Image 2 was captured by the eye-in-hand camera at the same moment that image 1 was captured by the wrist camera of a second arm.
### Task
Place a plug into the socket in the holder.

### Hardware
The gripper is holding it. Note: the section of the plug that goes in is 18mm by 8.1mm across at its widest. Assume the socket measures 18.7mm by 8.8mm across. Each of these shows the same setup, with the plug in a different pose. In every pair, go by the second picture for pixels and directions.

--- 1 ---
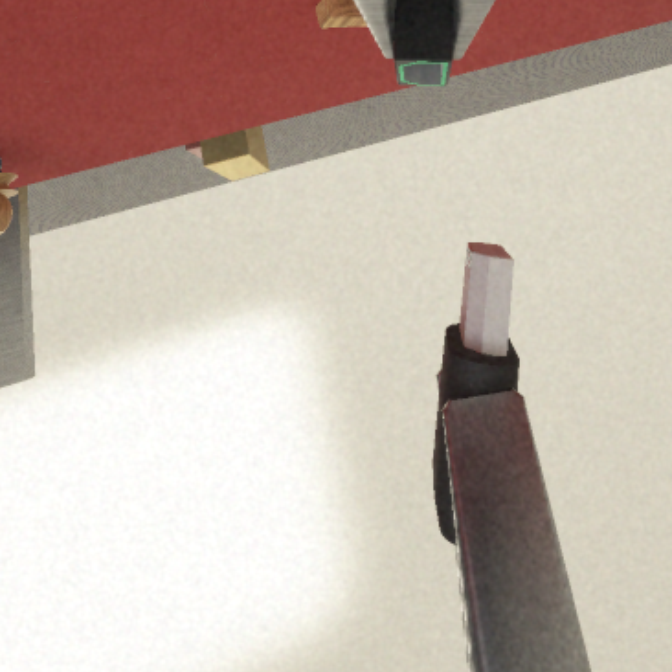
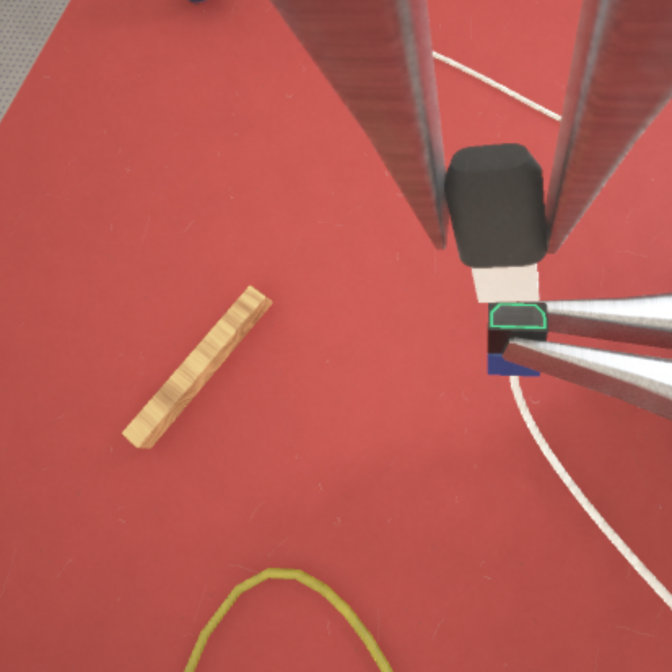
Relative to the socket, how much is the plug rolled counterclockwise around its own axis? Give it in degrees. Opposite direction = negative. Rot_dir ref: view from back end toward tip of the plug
-1

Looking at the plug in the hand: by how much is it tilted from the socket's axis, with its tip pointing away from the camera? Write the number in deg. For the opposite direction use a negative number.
-5
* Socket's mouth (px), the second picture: x=517, y=315
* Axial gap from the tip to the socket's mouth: 37.0 mm

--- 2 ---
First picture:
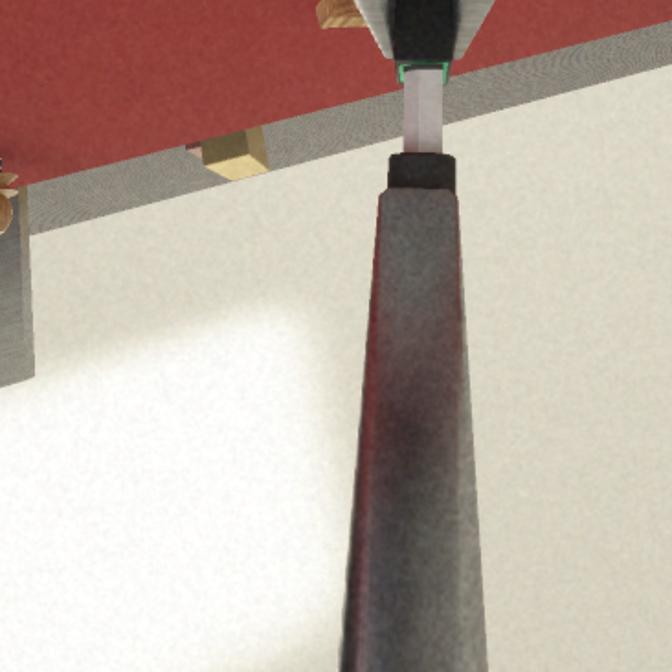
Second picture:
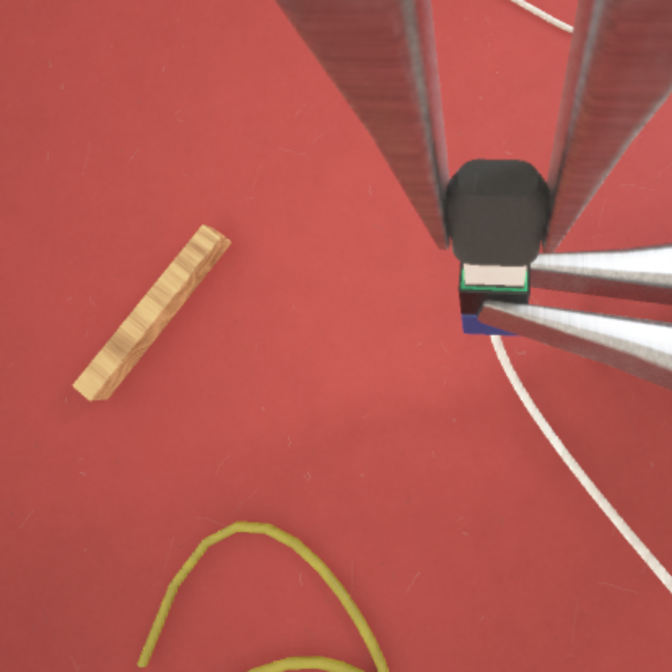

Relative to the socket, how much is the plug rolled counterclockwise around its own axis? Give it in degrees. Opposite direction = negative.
0

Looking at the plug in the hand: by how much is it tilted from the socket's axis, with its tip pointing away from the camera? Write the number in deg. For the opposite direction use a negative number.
0
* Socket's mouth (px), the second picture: x=494, y=274
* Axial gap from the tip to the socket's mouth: 1.1 mm

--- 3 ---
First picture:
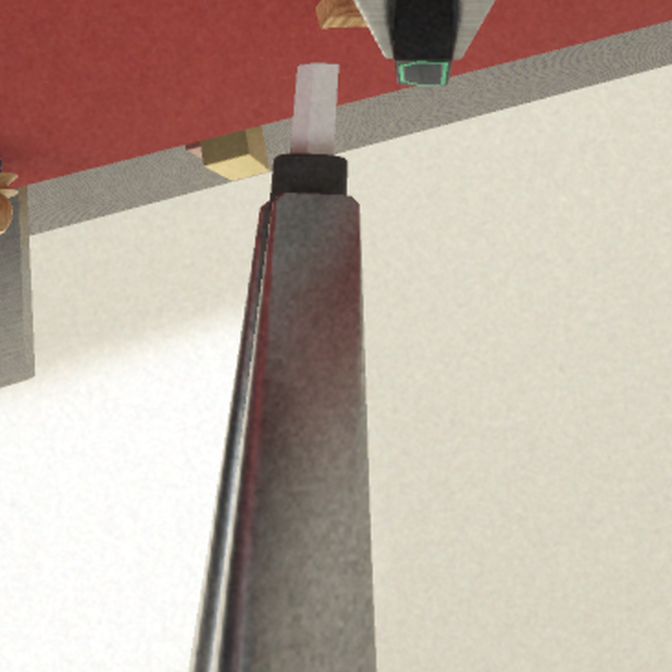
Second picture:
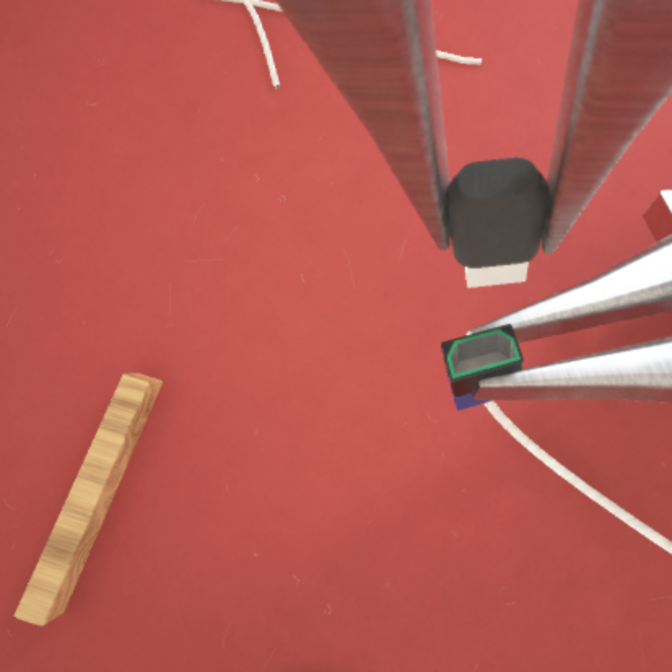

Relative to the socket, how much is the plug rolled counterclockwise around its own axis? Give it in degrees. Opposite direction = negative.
-9

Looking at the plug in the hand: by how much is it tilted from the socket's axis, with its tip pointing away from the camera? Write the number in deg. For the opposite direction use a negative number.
0
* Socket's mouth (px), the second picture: x=481, y=351
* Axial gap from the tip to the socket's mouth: 3.1 mm

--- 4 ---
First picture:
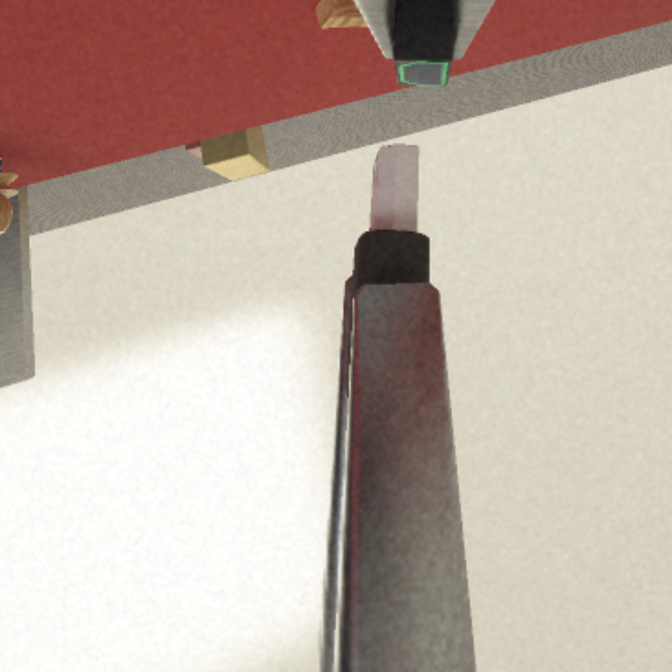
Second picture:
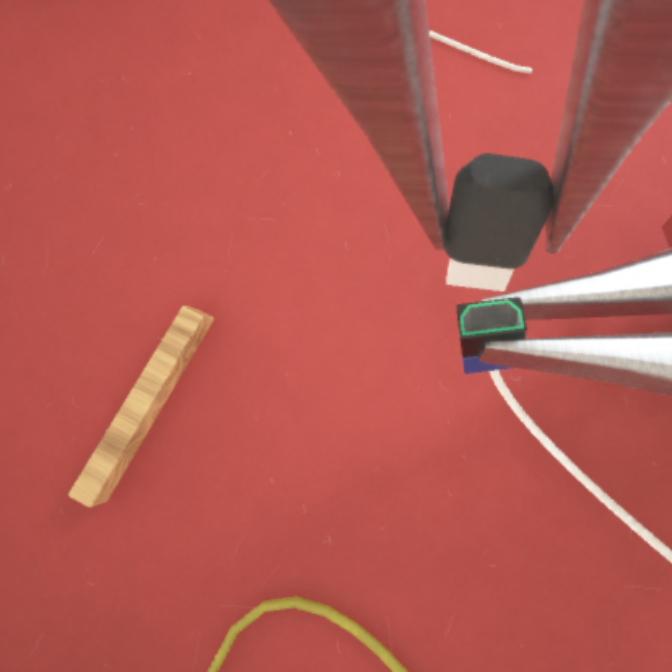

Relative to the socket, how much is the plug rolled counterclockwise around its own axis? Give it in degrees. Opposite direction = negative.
-10

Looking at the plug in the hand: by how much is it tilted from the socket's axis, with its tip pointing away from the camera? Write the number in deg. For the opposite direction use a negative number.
-2
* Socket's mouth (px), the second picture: x=490, y=316
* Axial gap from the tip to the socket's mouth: 18.1 mm
